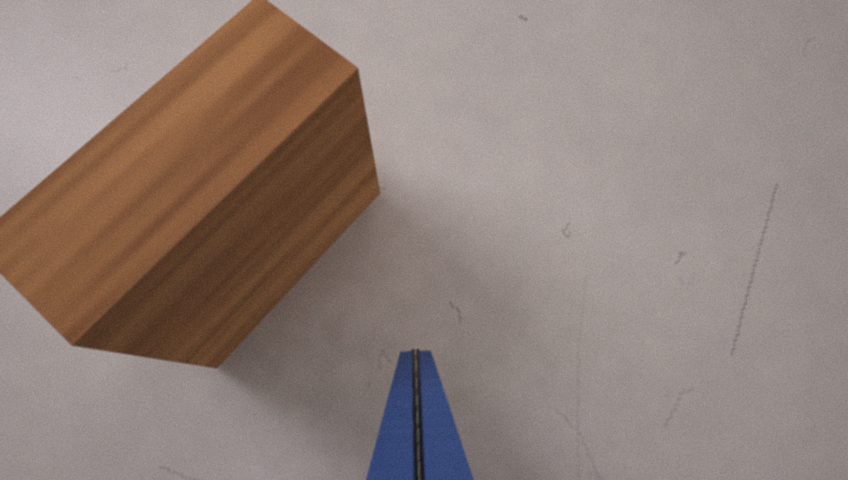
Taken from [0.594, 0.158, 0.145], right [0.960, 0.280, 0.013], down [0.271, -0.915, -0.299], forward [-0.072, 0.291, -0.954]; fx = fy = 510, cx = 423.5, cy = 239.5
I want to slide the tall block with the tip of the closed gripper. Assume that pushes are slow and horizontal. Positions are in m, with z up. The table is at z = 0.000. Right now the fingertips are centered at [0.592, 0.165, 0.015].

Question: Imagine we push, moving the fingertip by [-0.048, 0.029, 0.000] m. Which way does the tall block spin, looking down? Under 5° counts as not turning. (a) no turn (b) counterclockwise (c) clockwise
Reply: b

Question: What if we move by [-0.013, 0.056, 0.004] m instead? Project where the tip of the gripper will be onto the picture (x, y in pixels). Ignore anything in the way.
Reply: [428, 153]

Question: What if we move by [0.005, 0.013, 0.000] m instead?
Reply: [449, 326]

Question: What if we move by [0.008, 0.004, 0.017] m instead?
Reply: [456, 356]
